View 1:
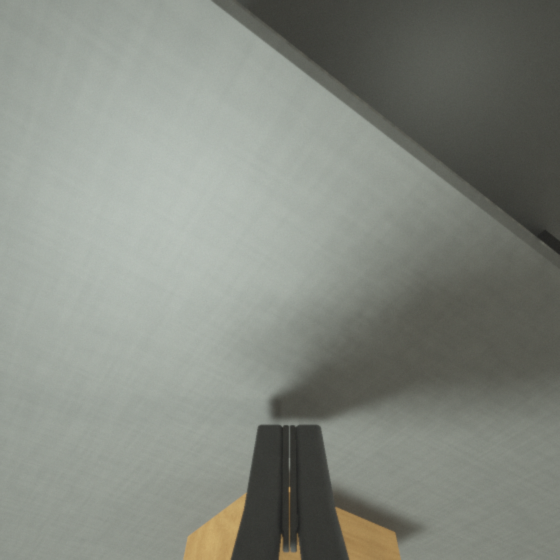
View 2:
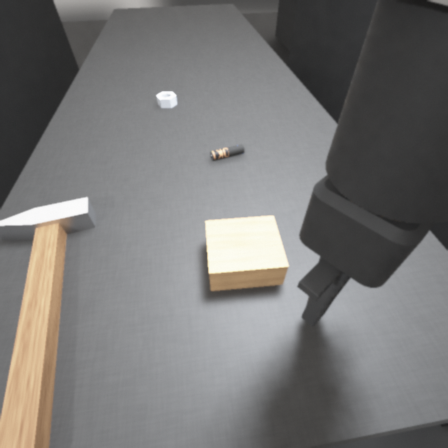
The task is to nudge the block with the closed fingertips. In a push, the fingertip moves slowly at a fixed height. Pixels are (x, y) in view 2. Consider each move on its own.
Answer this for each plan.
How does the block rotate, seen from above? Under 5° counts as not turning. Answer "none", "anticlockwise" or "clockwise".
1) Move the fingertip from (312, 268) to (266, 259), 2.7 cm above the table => clockwise
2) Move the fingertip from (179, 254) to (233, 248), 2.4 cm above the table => none
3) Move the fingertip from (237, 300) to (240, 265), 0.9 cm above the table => none
